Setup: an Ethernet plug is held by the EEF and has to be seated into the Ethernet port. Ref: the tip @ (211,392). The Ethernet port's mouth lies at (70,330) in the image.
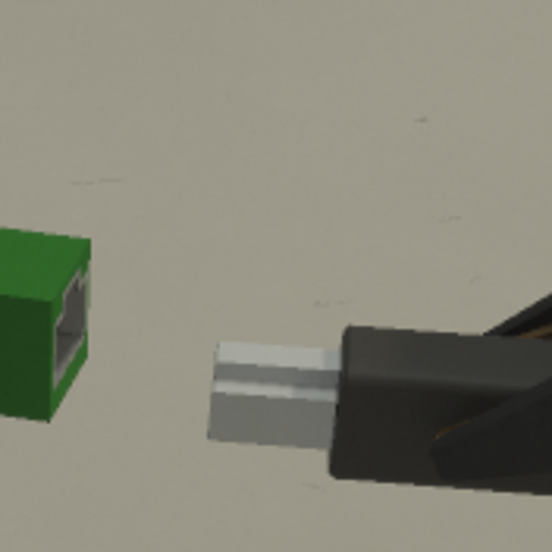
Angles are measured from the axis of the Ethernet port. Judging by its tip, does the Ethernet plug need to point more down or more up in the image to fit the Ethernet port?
up

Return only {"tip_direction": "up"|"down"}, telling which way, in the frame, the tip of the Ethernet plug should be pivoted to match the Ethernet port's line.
{"tip_direction": "up"}

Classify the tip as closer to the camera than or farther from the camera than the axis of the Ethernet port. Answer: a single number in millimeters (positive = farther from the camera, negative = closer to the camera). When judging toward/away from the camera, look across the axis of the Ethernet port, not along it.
+2.5

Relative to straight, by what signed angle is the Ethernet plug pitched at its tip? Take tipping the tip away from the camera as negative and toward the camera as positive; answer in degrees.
+11°

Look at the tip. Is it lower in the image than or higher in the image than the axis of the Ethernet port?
lower

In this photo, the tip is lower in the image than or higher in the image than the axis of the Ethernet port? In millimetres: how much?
lower, 4.8 mm
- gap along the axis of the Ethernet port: 18.1 mm
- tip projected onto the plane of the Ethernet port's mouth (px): (68,371)
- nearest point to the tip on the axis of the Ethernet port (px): (214,350)
